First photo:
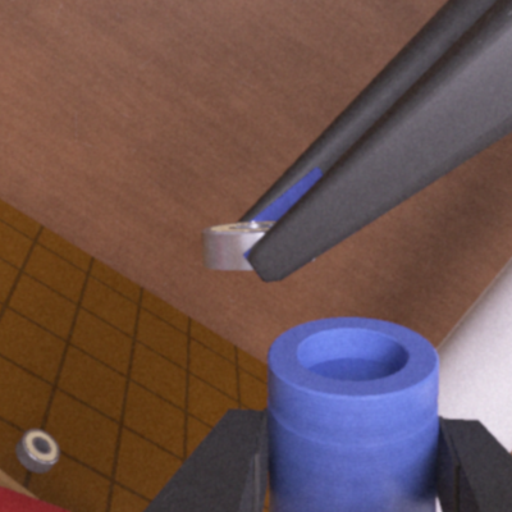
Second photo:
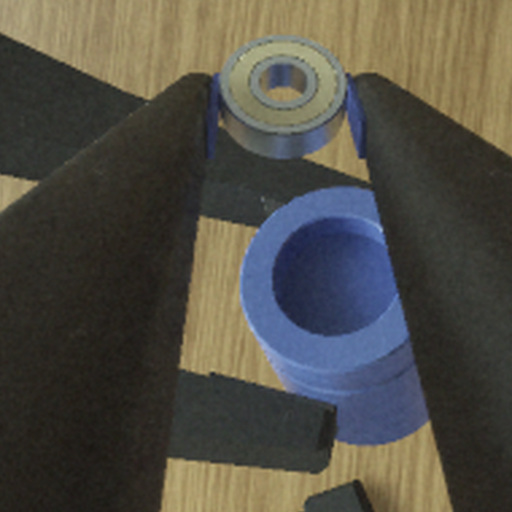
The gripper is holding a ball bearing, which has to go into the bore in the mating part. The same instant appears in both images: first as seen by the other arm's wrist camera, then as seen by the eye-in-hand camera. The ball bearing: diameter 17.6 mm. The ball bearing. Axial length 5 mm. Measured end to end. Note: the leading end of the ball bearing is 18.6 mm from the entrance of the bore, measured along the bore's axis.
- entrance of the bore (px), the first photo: [352, 352]
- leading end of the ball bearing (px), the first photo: [259, 261]
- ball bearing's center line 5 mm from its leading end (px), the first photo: [257, 229]
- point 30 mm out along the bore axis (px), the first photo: [353, 178]
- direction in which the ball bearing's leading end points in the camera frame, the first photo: [0.05, 0.99, -0.11]
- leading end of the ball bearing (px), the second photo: [282, 105]
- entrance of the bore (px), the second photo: [336, 272]
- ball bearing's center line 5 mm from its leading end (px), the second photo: [283, 83]
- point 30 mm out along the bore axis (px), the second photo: [293, 155]
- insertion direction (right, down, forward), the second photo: [0.23, 0.65, 0.72]
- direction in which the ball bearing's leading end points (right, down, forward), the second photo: [0.00, 0.67, 0.74]
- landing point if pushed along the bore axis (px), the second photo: [308, 177]
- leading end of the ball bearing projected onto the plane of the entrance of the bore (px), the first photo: [260, 374]
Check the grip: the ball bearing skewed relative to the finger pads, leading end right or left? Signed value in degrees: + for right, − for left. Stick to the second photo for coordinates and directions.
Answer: 0
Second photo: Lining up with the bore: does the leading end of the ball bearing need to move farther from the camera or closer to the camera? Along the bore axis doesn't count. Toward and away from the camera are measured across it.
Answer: closer
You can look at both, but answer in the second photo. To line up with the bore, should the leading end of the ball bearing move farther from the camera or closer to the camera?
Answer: closer
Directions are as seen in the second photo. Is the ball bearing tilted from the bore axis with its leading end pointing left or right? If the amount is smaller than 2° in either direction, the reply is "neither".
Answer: left
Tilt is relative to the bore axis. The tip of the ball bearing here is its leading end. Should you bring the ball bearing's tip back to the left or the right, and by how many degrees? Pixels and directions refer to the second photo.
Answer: The right, 13°
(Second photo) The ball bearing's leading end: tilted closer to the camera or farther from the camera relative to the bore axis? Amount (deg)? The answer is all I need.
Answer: 4° farther
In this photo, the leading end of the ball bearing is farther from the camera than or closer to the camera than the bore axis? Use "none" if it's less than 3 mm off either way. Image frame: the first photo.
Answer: closer
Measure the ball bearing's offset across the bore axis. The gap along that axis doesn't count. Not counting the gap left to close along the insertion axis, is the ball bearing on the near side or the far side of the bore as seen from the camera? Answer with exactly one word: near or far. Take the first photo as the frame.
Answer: near
